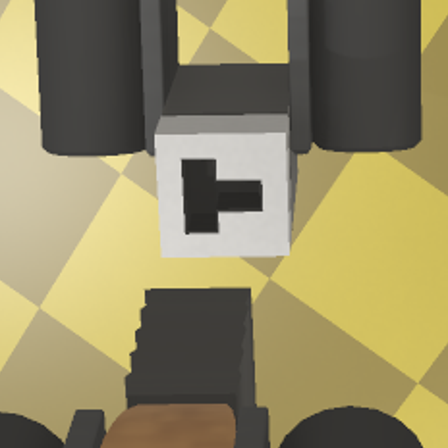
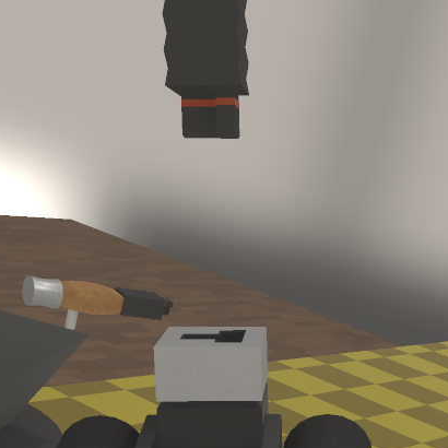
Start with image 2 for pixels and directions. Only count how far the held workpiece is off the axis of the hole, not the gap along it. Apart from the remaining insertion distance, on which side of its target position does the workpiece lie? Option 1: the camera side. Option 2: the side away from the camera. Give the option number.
2
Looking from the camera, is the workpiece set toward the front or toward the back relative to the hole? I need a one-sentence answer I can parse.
It is set toward the back.
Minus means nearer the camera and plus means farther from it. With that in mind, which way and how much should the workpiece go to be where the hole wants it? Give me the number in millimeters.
-4.3 mm
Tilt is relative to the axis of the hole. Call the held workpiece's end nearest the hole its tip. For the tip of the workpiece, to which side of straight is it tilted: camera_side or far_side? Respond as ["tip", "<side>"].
["tip", "camera_side"]
